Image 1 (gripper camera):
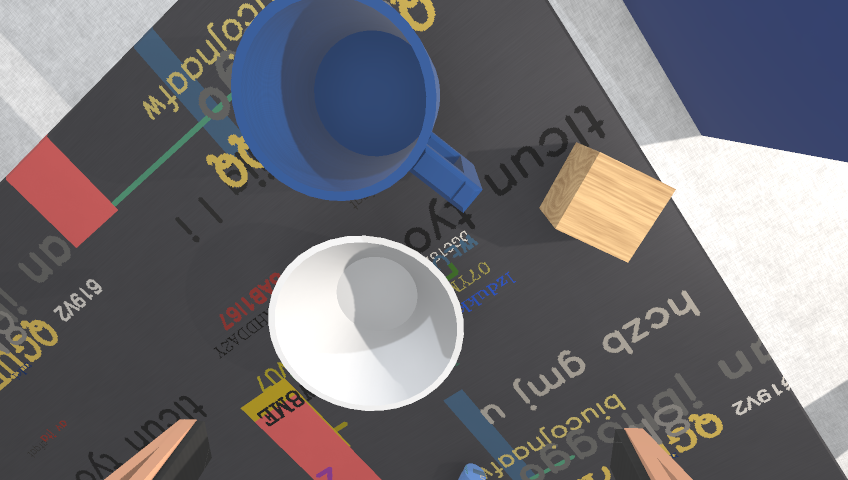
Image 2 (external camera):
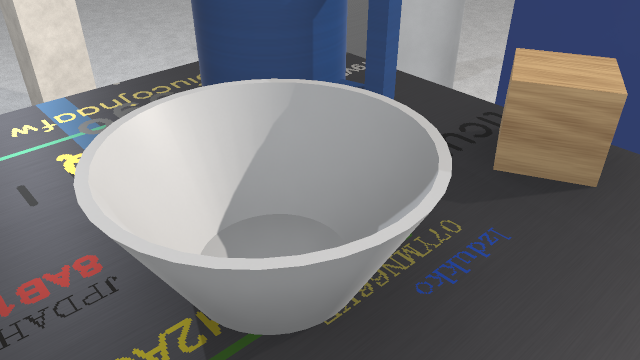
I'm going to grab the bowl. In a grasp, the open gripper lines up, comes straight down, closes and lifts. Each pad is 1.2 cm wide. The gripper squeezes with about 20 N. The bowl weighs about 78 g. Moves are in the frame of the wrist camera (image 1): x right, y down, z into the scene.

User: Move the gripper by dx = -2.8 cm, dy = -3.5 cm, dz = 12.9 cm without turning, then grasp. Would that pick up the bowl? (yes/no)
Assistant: yes
